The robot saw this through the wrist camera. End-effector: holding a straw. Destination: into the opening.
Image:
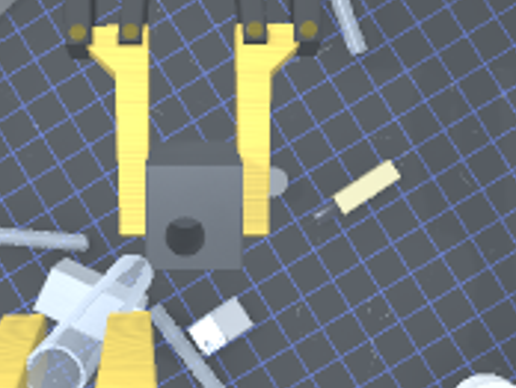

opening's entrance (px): (185, 236)
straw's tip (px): (132, 273)
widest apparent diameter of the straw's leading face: 40 px
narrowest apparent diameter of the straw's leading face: 38 px
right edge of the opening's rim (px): (205, 239)
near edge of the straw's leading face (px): (135, 254)
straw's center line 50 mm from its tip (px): (86, 333)
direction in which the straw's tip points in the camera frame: [0.15, -0.07, 0.99]
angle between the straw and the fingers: 10 degrees
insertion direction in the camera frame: [0.05, -0.15, 0.99]

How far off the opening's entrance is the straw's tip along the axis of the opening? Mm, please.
Hard to tell when looking along the axis: probably 0 to 19 mm. A side view would settle it.
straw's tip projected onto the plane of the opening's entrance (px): (135, 259)

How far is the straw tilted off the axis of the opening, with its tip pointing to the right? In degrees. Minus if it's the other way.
6

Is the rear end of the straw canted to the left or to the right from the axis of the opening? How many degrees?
left, 6 degrees

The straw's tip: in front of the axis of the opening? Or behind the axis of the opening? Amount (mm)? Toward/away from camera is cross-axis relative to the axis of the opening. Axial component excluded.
behind, 8 mm

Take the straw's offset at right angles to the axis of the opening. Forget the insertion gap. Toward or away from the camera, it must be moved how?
Toward the camera

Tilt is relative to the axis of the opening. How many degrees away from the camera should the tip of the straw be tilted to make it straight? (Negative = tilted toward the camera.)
-4°

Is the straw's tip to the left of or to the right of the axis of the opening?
left

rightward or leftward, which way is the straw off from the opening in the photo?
leftward
